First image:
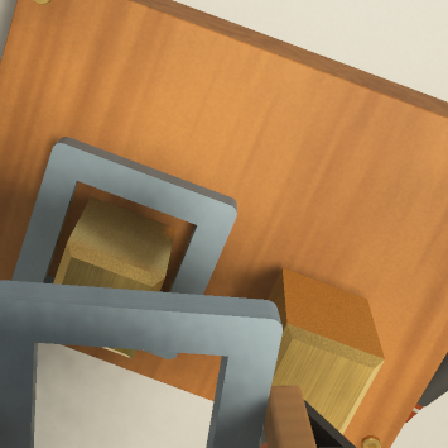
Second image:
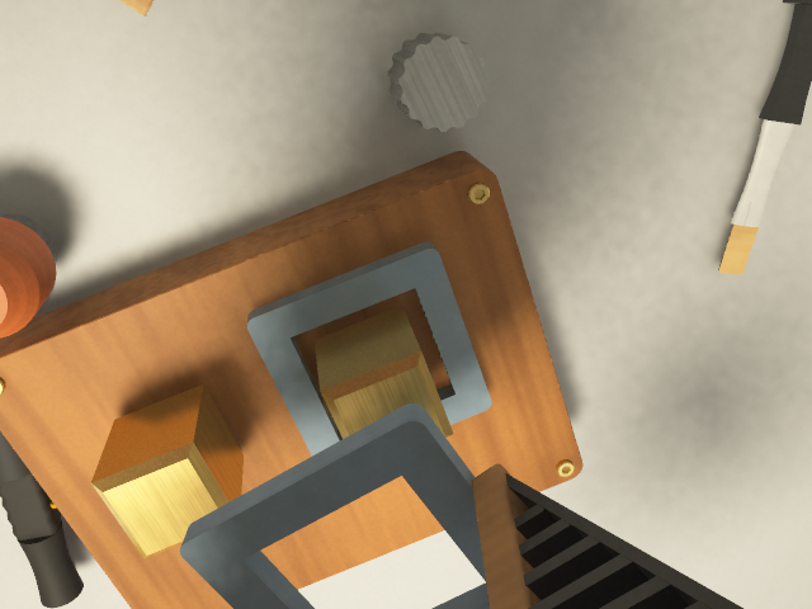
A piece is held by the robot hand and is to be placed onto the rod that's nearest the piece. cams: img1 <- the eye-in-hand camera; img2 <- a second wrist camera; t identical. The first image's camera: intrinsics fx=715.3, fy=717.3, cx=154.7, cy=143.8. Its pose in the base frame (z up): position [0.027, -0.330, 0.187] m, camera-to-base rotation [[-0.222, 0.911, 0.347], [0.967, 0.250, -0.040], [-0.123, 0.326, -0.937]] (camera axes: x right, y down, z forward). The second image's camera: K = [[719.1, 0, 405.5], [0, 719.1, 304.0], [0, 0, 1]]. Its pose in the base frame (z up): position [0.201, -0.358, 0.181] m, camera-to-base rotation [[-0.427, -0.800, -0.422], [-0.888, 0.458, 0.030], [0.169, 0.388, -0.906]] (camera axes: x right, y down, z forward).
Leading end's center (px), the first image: (125, 400)
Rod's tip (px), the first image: (99, 306)
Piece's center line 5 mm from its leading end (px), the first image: (124, 421)
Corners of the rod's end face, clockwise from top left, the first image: (71, 256), (152, 286), (125, 354), (47, 325)
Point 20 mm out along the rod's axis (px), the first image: (79, 361)
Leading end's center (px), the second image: (374, 557)
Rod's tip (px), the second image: (390, 418)
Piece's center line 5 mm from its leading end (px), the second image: (373, 579)
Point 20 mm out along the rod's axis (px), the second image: (406, 474)
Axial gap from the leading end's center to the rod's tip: 32.0 mm
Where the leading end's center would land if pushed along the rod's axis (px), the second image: (355, 453)
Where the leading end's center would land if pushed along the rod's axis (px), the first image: (148, 303)
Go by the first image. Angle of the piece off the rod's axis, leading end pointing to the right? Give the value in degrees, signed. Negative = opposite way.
-8.7
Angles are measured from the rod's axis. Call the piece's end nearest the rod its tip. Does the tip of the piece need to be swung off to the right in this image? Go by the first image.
Yes.
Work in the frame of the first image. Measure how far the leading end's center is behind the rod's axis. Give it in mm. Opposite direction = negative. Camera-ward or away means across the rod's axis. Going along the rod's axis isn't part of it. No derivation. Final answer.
-4.4
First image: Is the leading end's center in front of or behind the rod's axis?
In front
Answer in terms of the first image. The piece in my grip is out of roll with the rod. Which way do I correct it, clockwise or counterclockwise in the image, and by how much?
Clockwise, by 13.2°.
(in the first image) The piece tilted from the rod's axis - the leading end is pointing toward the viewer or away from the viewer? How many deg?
2.7° toward
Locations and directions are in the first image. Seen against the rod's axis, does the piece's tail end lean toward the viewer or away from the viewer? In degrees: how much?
2.7° away
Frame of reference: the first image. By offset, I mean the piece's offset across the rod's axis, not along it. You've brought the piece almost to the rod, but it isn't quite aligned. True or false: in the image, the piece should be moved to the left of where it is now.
True
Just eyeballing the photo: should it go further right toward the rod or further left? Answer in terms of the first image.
It should go further left.
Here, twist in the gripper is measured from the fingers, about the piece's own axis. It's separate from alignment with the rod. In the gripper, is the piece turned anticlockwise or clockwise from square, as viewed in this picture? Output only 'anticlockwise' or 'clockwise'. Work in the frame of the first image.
clockwise
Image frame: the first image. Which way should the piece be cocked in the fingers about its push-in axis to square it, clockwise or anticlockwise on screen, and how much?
anticlockwise, 6.8°
